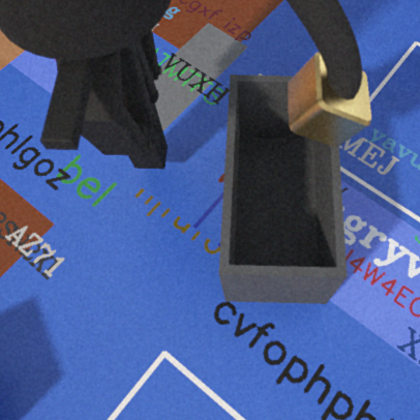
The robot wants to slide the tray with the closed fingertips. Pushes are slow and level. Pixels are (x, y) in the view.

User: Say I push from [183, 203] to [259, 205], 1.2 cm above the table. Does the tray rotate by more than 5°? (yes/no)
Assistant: no
